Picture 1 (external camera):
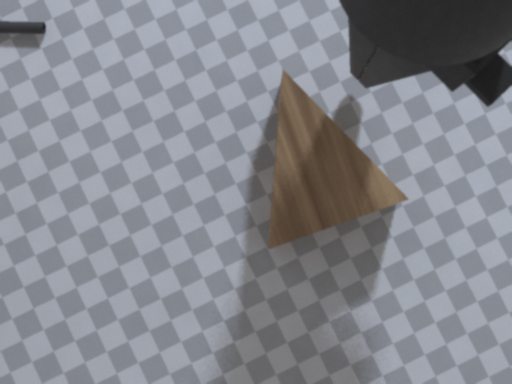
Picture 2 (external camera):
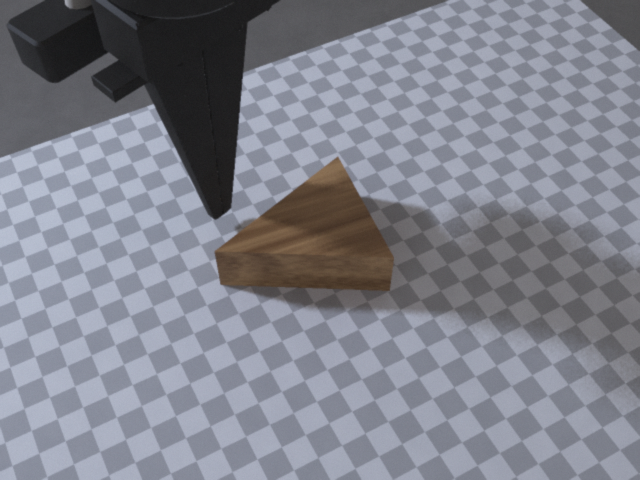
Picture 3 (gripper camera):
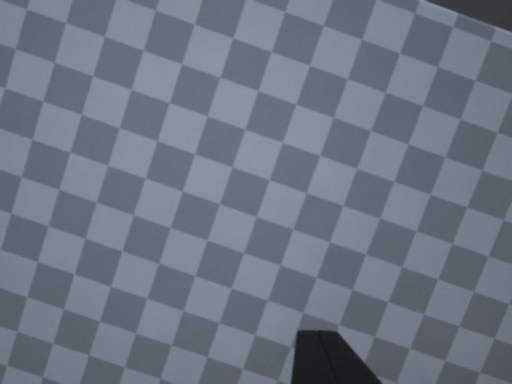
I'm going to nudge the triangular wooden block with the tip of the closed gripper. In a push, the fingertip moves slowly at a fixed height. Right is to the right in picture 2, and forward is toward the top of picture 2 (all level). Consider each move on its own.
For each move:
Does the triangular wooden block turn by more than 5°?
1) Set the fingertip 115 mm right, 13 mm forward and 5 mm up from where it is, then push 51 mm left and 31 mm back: No
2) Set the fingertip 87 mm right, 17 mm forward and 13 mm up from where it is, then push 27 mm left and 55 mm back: Yes
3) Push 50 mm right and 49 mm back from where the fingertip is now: Yes
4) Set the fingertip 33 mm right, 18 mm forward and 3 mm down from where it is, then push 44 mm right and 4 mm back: Yes
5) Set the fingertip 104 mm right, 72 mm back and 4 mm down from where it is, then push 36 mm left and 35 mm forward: Yes
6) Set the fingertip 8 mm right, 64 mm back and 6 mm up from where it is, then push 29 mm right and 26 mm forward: Yes
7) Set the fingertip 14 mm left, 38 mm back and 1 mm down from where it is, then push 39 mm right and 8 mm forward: Yes
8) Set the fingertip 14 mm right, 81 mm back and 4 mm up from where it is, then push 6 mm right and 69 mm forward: Yes
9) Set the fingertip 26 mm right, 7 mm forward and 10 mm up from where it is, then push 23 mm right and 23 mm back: No
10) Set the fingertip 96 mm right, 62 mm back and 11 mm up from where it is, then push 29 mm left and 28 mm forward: Yes
